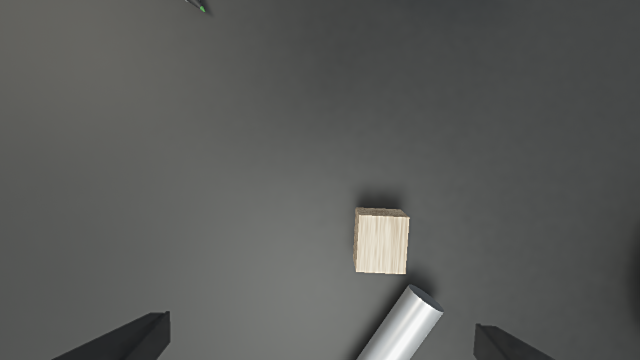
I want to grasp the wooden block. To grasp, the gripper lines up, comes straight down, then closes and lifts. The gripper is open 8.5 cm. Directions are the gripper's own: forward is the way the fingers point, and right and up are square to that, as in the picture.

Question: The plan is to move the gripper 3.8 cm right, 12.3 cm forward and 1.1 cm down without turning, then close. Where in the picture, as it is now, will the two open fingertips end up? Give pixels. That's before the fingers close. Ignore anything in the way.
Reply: [316, 243] and [449, 248]

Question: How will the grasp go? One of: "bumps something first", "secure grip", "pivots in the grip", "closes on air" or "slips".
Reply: closes on air
